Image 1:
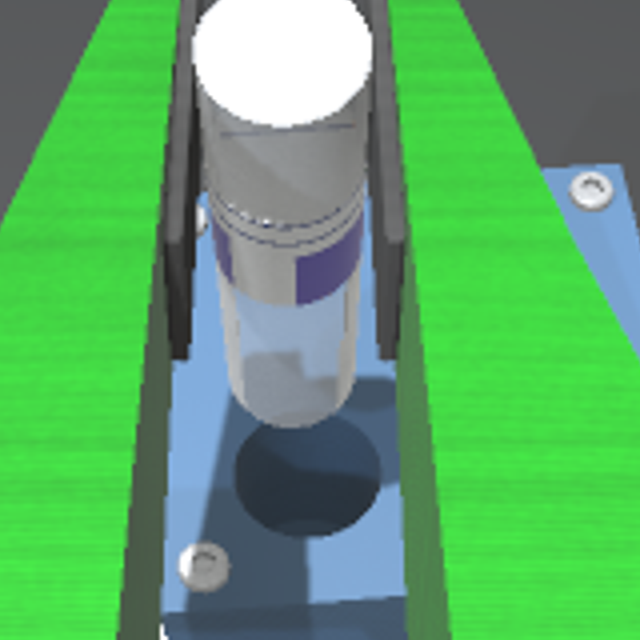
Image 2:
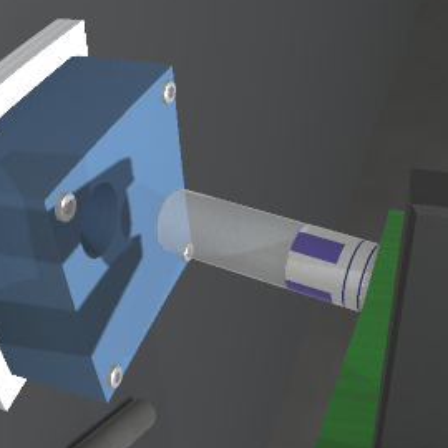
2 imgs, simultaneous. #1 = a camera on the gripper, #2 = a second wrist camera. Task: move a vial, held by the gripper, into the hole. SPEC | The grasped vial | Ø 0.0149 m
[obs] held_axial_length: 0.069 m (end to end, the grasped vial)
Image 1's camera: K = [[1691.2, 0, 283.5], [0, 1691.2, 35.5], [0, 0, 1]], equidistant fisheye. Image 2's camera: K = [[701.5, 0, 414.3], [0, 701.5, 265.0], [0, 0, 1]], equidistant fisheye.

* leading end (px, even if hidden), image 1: [291, 372]
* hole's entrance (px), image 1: [307, 473]
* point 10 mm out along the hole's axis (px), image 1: [307, 433]
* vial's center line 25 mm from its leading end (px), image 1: [289, 279]
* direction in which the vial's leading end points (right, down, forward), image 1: [0.02, 0.57, 0.82]
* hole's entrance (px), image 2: [100, 220]
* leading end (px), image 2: [171, 218]
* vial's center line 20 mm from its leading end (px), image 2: [243, 240]
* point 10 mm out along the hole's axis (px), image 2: [135, 227]
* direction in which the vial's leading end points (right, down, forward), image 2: [-0.94, -0.27, 0.18]
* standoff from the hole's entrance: 18 mm
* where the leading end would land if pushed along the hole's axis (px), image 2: [106, 206]
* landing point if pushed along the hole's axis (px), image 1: [292, 447]
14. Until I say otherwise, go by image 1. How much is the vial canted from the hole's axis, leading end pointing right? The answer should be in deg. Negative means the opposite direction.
0
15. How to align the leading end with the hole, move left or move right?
right
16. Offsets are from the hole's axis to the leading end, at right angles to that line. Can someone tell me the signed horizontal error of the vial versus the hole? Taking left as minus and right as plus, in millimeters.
-2 mm
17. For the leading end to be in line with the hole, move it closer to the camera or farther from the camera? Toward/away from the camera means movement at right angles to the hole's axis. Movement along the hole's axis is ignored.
closer
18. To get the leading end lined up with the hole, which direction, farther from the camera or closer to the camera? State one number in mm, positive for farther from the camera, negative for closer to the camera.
-4
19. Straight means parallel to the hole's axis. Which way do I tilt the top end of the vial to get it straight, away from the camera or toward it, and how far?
Away from the camera, 9 degrees
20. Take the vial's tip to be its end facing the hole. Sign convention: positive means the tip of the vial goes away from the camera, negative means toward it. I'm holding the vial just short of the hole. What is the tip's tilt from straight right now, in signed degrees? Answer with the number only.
9
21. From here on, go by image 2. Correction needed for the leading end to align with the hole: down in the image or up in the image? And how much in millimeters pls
4 mm down
